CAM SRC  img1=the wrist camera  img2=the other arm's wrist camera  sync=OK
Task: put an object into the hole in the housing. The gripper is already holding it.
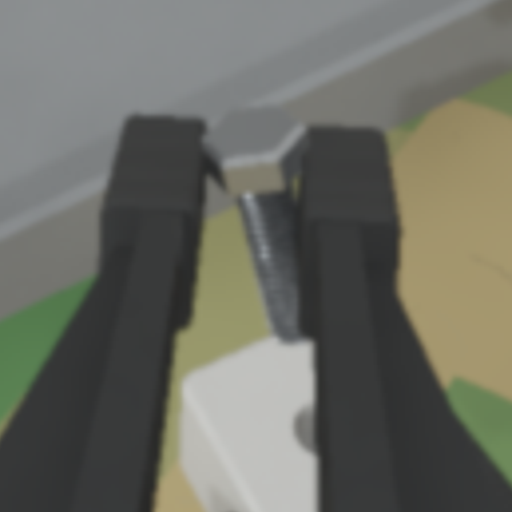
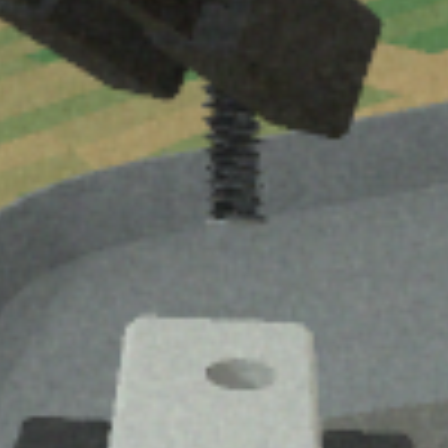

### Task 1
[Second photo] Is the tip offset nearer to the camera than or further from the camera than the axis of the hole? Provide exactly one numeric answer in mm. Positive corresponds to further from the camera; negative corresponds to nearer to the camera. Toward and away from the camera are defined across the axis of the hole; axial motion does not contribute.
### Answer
4.9

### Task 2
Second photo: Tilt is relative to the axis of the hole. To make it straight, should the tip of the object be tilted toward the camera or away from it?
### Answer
The tip should be tilted 21° away from the camera.

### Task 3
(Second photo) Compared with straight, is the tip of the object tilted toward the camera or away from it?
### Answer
The tip is tilted 21° toward the camera.

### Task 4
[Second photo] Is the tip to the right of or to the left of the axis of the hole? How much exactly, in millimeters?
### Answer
1.0 mm left

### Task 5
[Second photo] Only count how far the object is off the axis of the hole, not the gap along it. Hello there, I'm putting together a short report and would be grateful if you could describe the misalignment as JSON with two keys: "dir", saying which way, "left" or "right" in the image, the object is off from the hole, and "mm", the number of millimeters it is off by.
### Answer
{"dir": "left", "mm": 1.0}

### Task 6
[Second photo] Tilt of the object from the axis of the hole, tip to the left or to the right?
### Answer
right

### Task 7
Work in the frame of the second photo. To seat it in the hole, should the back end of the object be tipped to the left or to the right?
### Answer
right
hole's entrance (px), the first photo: [323, 428]
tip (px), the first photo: [297, 327]
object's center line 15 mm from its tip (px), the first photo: [269, 208]
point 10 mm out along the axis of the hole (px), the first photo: [329, 375]
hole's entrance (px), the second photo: [241, 374]
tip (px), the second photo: [235, 225]
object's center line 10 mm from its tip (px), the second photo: [233, 114]
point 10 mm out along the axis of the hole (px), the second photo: [245, 271]
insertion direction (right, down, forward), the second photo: [-0.01, 0.95, 0.31]
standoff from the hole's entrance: 12.4 mm
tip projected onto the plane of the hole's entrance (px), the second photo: [230, 350]
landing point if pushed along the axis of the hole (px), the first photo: [291, 394]
